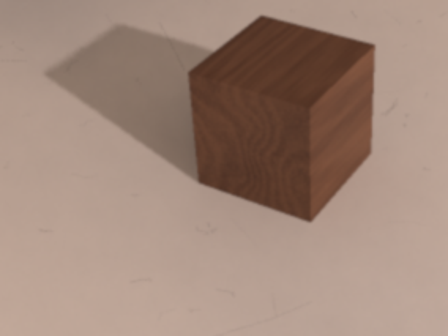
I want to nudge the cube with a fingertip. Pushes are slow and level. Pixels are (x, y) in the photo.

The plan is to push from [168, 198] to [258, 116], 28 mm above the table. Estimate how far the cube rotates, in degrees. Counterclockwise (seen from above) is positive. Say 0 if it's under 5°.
0
